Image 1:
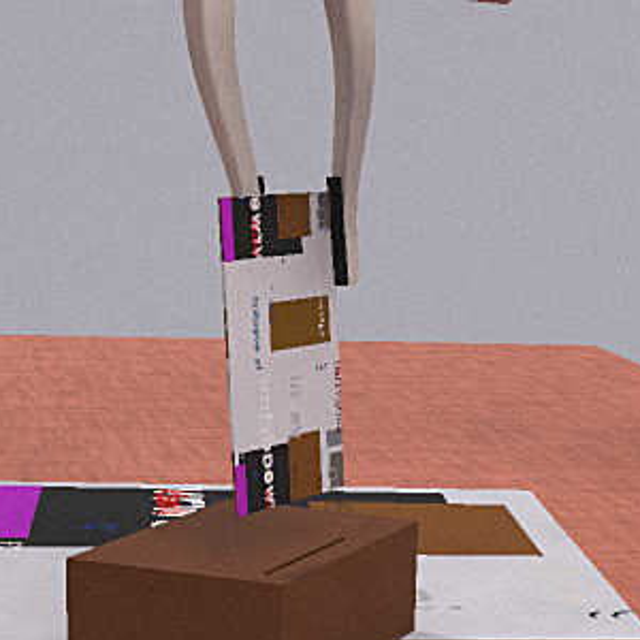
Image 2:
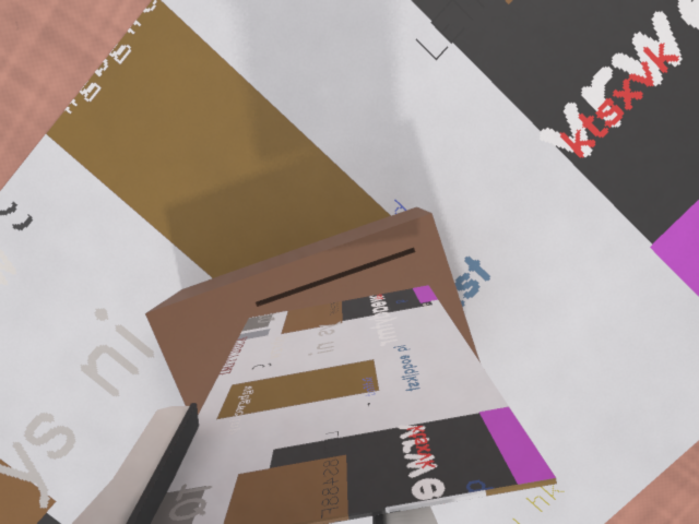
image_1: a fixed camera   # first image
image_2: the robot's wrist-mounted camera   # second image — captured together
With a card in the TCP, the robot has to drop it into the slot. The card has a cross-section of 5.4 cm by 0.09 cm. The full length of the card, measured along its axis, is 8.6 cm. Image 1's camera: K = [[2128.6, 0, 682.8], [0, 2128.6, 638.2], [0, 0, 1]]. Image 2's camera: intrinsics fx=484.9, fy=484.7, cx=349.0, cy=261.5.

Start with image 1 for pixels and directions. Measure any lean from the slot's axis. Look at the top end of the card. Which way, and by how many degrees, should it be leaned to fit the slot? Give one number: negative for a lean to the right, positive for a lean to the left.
-4°
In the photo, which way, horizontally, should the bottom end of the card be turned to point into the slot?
Left
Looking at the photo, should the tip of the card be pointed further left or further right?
It should be pointed further left.
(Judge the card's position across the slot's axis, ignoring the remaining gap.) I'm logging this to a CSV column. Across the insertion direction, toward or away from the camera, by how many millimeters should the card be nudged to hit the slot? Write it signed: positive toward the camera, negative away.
2.0
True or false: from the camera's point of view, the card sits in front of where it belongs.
False
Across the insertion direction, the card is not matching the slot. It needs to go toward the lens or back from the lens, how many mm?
Toward the lens, 2.0 mm.
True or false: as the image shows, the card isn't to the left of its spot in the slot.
False
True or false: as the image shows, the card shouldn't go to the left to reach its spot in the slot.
True
